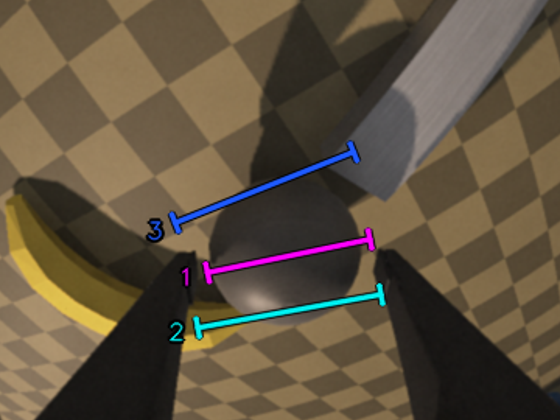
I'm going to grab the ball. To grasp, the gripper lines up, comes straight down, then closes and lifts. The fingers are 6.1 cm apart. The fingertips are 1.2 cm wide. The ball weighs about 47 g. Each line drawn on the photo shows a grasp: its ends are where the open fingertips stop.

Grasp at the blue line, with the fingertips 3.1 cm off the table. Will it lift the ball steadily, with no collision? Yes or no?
No
